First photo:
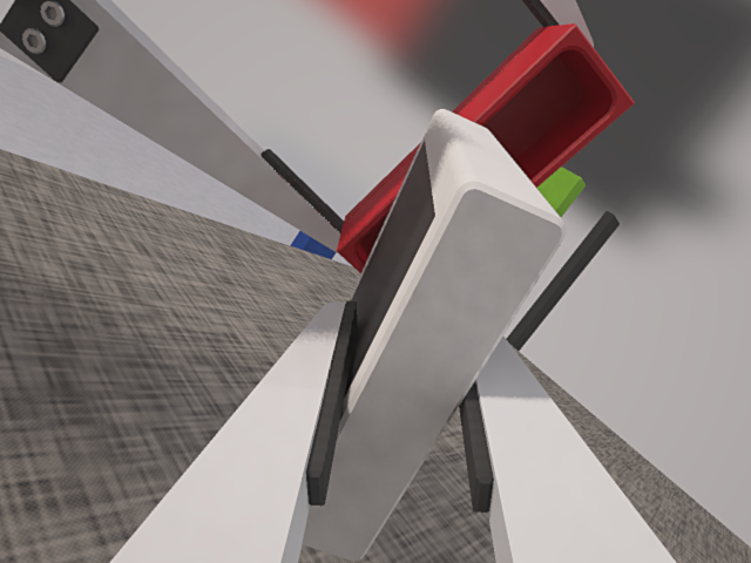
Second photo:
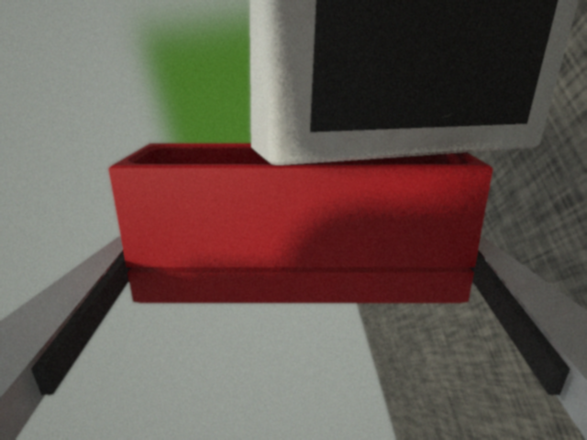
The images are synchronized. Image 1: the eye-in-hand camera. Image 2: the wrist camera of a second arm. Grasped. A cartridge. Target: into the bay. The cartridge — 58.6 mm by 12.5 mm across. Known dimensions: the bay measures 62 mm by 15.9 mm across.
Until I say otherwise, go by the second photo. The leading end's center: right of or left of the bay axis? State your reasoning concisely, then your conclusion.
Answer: Leading end at [405, 148], bay at [300, 152]
Gap along the axis ≈ 1.1 mm
Pushed straight in, it lands at [405, 153]
Its miss has a component of 104.6 px right
Scale that way ≈ 5.19 px/mm
Offset = 104.6 / 5.19 = 20.2 mm
Answer: right
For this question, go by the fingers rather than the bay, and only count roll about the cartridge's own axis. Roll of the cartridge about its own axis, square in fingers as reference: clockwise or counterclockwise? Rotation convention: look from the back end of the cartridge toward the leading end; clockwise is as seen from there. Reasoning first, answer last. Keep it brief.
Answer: Across its leading end, its midline runs from [262, 156] to [515, 141]
Square in the fingers, that would run from [300, 174] to [469, 132]
So it's rolled about 23° clockwise
Answer: clockwise
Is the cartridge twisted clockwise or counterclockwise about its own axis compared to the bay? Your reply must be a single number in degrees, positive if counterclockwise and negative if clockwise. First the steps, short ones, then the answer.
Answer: Across its leading end, its midline runs from [262, 156] to [515, 141]
Matched to the bay, that would run from [256, 142] to [553, 153]
So it's rolled about 22° counterclockwise
Answer: +22
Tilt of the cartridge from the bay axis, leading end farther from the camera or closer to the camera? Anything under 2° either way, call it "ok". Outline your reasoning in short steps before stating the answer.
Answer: Leading end at [405, 148]
20 mm back along its center line: [421, 33]
If it were straight, that would be at [417, 33]
The difference has a component of 0.1 px closer to the camera
At about 0.86 px/mm, that's 0.1 / 0.86 = 0.1 mm
Its back end leans asin(0.1 / 20) = 0° that way
Answer: ok
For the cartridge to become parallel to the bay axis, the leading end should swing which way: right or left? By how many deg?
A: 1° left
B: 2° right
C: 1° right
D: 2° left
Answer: B
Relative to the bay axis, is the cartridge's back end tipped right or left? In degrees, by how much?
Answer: right, 2°
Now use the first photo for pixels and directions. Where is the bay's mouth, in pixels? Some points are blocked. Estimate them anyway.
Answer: [476, 182]
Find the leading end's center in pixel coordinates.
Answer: [405, 243]
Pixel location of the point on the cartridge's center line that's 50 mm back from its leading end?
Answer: [402, 379]
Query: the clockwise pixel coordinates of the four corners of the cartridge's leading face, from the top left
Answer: [439, 109], [489, 133], [378, 351], [336, 334]
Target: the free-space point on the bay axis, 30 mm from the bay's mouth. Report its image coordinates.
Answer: [505, 227]
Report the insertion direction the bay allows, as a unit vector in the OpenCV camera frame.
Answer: [0.01, -0.41, 0.91]
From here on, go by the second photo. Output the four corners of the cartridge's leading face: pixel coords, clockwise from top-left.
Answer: [253, 149], [495, 136], [538, 147], [273, 165]
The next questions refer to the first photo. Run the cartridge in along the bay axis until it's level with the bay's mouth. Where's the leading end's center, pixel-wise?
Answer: [405, 241]
